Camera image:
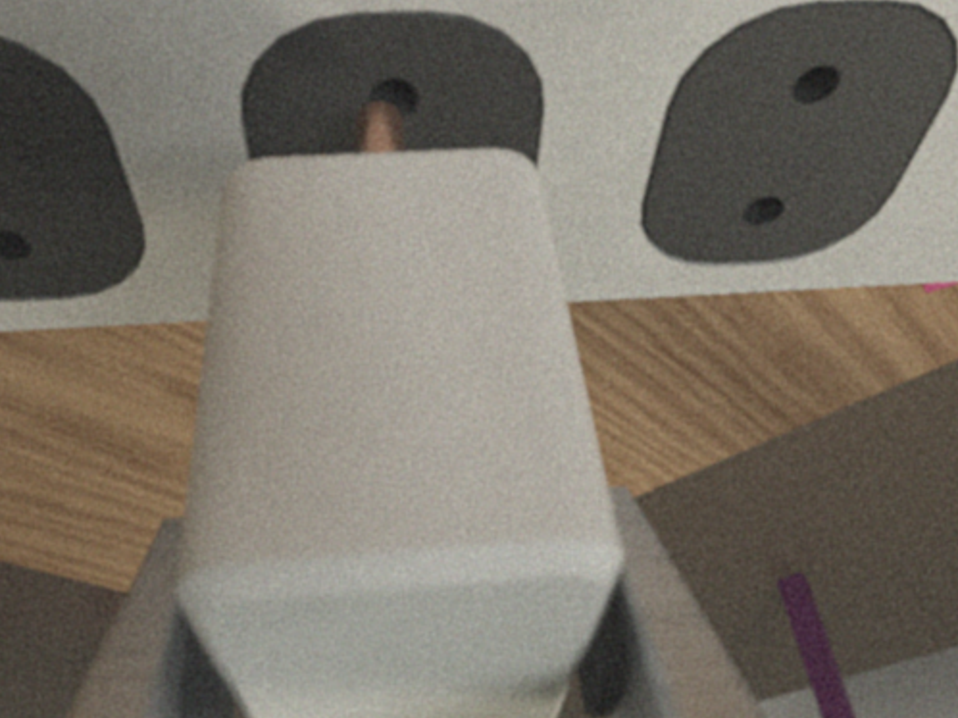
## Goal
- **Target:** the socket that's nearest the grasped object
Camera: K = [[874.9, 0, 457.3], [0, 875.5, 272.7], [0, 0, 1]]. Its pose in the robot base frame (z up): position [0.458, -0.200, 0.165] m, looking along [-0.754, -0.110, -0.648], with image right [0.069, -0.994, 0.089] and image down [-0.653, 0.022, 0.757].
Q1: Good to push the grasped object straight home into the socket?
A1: No. Move the grasped object 0.002 m right and 0.002 m away from the camera. Then push it straight in.

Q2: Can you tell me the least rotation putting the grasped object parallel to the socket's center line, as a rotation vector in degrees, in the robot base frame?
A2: [0, 0, 0]

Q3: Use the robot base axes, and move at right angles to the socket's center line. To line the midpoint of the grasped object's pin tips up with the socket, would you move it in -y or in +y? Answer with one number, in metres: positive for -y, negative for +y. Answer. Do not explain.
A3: 0.002

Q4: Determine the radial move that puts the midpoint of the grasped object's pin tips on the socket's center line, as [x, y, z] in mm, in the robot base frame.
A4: [-1.9, -1.7, 0.0]
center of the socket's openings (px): (396, 168)
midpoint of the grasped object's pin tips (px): (382, 188)
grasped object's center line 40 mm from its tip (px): (402, 558)
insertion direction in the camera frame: [-0.09, -0.76, 0.65]
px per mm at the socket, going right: 9.1
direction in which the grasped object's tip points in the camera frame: [-0.09, -0.76, 0.65]
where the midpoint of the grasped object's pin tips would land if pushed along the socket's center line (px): (380, 154)
